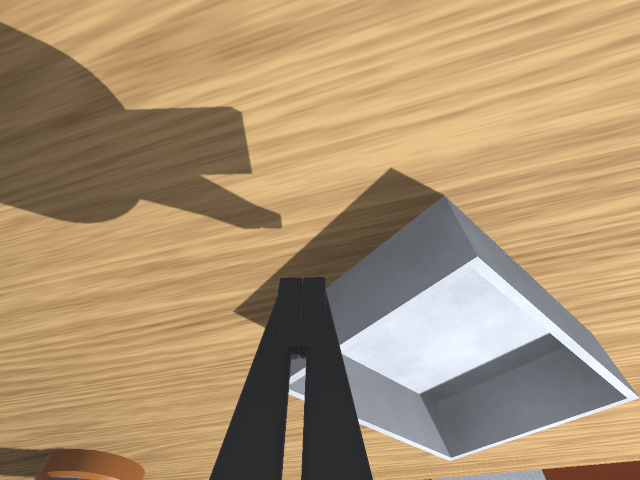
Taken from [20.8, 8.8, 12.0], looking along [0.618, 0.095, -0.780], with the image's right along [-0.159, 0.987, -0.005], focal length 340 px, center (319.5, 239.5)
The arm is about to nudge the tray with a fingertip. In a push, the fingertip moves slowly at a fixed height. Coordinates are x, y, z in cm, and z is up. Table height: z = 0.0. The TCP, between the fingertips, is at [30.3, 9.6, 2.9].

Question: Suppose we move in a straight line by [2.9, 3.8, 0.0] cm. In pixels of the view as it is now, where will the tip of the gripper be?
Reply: [379, 337]

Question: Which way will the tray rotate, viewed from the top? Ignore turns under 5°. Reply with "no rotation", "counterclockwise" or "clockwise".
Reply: no rotation
